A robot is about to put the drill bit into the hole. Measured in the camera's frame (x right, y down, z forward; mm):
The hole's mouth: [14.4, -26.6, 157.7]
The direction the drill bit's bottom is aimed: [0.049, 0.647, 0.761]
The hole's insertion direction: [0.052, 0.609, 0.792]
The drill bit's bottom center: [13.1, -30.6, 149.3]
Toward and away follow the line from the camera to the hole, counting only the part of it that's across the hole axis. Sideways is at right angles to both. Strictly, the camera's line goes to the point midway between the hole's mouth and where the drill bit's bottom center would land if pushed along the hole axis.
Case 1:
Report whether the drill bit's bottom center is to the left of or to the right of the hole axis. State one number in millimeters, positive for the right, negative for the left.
-1
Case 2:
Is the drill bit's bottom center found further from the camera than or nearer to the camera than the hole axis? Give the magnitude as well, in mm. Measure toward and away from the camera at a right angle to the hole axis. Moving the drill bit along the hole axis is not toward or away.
2 mm nearer
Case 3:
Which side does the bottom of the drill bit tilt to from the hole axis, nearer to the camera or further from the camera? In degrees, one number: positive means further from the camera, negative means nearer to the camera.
-3
